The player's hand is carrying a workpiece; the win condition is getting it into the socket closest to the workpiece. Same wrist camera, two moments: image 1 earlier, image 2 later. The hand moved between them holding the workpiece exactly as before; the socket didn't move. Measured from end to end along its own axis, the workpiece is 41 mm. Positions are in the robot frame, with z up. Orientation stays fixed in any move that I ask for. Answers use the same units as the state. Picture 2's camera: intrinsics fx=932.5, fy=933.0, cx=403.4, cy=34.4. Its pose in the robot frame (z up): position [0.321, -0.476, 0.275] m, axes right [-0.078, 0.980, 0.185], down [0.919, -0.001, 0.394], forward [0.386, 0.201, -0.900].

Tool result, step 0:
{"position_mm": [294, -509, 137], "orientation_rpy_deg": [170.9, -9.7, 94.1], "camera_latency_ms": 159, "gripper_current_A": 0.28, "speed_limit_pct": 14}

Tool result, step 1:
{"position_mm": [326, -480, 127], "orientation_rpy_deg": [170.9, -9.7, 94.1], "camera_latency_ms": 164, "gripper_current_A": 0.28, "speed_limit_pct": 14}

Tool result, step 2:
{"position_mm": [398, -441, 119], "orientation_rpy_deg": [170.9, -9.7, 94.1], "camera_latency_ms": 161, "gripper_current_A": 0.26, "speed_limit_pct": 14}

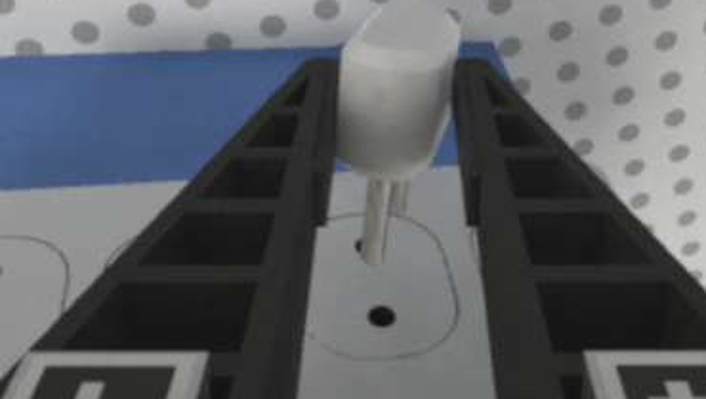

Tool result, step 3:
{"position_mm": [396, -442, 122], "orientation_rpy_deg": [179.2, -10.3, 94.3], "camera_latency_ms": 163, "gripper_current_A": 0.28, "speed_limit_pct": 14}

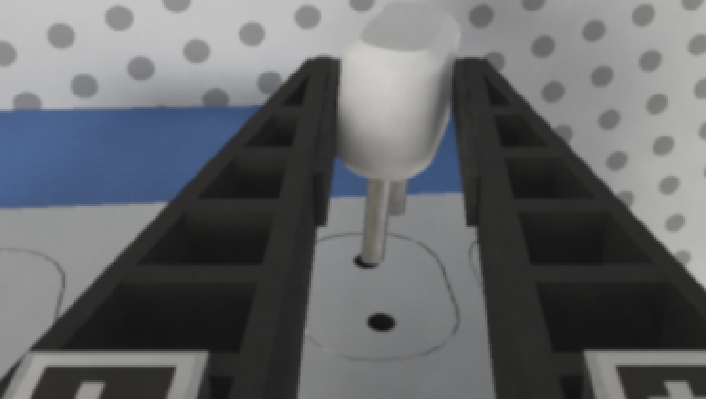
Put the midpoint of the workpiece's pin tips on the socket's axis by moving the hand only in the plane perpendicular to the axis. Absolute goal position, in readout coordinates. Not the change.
[396, -442, 118]
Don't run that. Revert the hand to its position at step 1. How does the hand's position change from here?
[-70, -38, 5]
